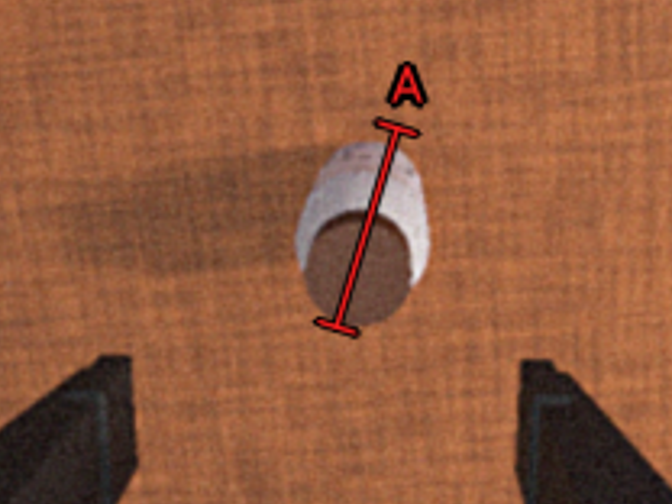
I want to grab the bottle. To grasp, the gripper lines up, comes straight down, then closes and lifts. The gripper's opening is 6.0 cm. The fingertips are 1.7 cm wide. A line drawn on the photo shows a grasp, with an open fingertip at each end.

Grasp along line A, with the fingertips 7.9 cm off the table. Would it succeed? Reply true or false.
true
